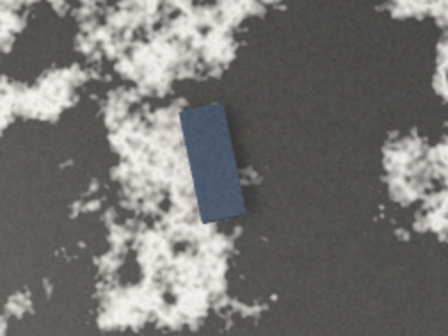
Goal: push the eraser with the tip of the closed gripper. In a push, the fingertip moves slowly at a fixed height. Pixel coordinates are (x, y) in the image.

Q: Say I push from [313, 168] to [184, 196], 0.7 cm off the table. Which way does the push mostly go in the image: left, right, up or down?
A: left

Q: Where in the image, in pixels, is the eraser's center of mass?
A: [212, 163]

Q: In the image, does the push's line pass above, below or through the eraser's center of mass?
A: Below it

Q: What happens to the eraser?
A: It slides, and turns clockwise by about 55° (seen from above).
